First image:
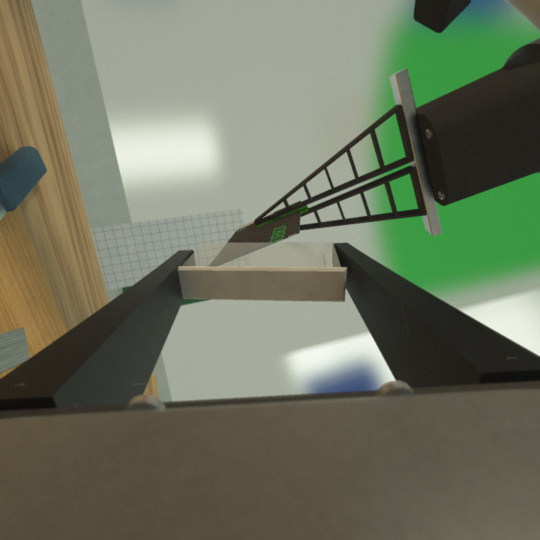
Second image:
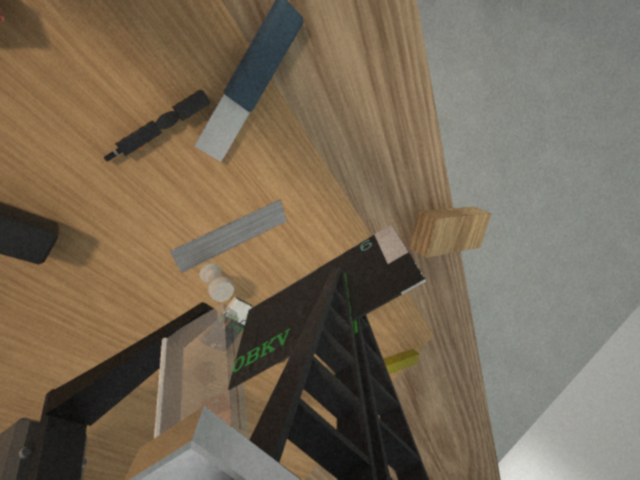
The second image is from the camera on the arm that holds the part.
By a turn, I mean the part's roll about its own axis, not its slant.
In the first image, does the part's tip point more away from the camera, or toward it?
Toward
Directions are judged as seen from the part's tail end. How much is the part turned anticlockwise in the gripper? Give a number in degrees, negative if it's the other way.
0
